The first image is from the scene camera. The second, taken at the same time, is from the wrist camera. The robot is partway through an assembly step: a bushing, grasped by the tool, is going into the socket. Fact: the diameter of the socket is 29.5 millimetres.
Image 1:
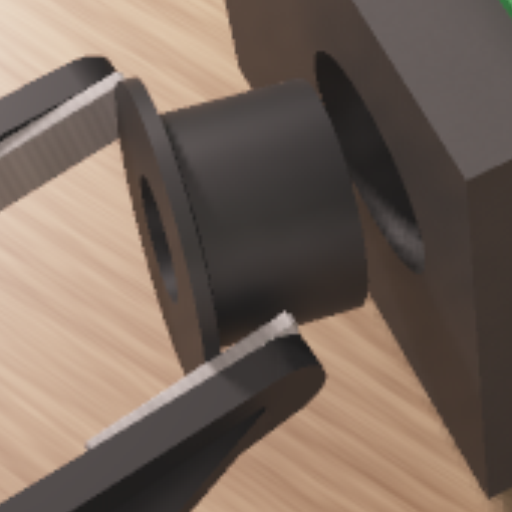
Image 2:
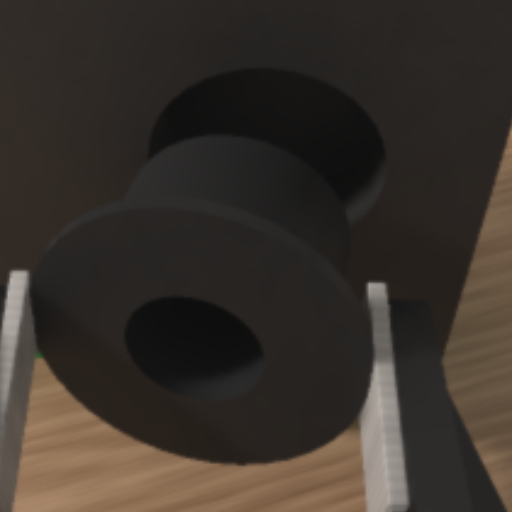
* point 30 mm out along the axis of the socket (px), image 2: [240, 359]
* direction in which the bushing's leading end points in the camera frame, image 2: [0.27, -0.66, 0.70]
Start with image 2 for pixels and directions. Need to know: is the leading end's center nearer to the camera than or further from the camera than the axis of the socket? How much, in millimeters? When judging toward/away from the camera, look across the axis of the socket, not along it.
8 mm further
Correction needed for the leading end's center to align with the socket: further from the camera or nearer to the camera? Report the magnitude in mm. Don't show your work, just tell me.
8 mm nearer
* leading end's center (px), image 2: [236, 233]
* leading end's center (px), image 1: [328, 192]
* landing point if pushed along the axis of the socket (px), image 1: [362, 176]
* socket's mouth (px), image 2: [264, 167]
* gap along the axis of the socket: 5 mm
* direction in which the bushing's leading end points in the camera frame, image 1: [0.92, -0.23, 0.31]
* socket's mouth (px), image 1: [368, 162]
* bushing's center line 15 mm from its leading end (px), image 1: [210, 225]
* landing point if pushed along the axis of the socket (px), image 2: [239, 208]
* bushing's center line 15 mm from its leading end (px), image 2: [207, 312]
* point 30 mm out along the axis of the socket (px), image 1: [136, 270]
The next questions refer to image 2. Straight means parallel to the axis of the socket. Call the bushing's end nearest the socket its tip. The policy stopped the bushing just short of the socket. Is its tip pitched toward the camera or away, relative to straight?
Its tip is pitched away from the camera.
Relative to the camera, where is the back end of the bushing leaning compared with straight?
Toward the camera
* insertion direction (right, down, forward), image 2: [0.15, -0.75, 0.64]
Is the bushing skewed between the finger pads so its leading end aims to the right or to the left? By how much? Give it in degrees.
13° right
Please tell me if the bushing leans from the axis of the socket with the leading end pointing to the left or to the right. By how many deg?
8° right
